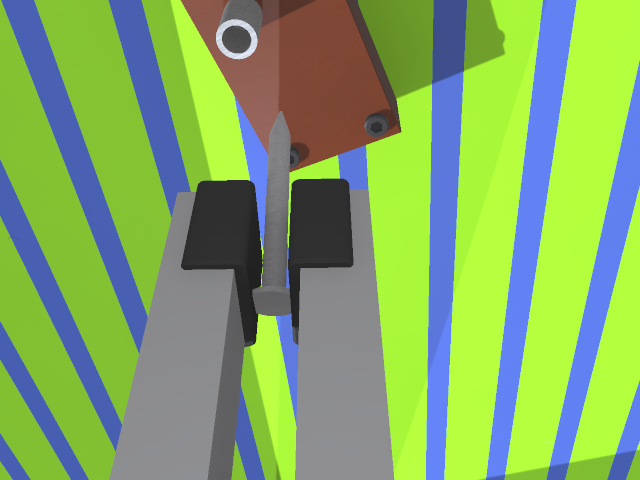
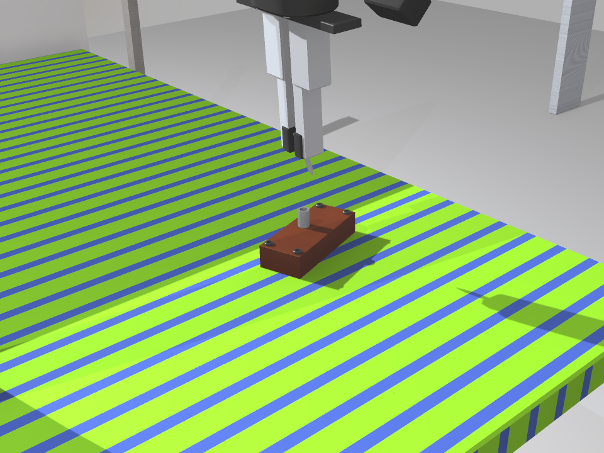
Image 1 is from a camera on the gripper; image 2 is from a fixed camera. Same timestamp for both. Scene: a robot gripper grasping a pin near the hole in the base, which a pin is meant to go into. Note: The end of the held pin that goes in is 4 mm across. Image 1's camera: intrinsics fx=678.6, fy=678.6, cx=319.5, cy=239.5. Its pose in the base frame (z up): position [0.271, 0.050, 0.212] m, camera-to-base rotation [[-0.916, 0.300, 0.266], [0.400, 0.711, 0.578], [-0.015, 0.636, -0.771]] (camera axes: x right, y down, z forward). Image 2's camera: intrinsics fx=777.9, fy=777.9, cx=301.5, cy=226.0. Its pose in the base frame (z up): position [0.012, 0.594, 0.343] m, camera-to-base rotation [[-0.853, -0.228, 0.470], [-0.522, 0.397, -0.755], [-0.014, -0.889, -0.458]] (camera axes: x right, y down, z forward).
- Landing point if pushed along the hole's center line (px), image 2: (312,214)
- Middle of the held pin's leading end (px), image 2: (312,175)
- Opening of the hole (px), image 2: (303,209)
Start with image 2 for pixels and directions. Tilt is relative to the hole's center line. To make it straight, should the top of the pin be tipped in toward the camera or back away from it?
It should be tipped 11 degrees back away from the camera.
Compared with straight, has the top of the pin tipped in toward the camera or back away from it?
It has tipped 11 degrees in toward the camera.
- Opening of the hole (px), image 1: (236,39)
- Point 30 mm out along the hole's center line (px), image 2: (303,176)
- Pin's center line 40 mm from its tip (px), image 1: (273,295)
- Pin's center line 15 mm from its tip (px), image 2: (307,160)
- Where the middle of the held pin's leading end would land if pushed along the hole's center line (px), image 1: (289,38)
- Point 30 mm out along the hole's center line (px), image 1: (220,101)
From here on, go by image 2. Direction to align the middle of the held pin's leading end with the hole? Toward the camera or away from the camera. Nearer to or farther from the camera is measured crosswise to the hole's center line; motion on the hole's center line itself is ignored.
Away
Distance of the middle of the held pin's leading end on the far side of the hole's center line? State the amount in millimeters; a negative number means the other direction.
-10.0
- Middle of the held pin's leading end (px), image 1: (280,112)
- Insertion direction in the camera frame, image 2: [0.01, 0.89, 0.46]
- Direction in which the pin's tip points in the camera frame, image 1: [0.00, -0.85, 0.53]
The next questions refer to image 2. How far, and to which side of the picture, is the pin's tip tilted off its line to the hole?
14° to the right
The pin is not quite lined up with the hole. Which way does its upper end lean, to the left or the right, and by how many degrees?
To the left, 14°
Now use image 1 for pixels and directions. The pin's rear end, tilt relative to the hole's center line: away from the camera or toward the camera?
Away
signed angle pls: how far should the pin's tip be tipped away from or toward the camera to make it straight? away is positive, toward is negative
+18°
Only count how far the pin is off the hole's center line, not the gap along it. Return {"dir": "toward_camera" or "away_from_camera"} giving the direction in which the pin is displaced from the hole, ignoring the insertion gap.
{"dir": "toward_camera"}
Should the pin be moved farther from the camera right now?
Yes
